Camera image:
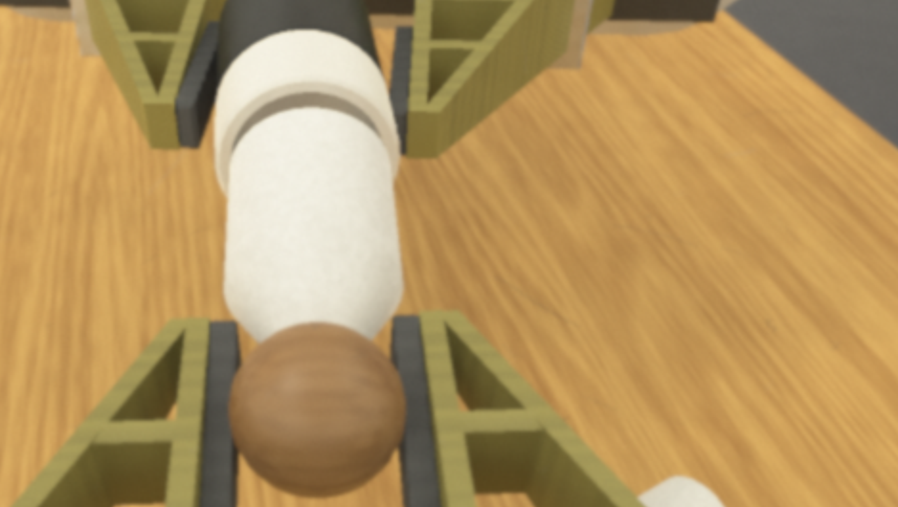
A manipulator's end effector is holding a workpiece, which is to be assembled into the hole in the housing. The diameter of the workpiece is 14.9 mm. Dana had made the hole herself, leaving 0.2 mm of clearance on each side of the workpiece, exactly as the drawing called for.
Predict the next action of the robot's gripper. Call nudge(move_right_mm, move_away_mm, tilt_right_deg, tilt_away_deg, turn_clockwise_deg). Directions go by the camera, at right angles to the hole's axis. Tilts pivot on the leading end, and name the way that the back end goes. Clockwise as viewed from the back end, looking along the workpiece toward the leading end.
nudge(-0.1, 2.5, 3, -7, 0)
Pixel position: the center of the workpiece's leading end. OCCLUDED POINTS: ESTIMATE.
[310, 171]
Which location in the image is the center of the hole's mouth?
[308, 163]
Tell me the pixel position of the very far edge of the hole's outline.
[314, 226]
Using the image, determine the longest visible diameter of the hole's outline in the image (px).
155 px
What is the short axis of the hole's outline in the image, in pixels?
134 px
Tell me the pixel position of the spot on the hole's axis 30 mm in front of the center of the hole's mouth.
[329, 373]
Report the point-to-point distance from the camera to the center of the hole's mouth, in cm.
9.9 cm
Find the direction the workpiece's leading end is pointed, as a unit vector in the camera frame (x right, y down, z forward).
[-0.03, -0.78, 0.62]
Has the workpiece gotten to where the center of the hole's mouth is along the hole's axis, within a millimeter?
No
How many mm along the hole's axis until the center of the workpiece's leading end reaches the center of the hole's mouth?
5 mm
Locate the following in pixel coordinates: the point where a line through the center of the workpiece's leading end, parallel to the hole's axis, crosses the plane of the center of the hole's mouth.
[306, 141]
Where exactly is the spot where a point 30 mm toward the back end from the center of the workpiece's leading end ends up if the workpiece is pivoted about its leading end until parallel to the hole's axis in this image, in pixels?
[334, 401]
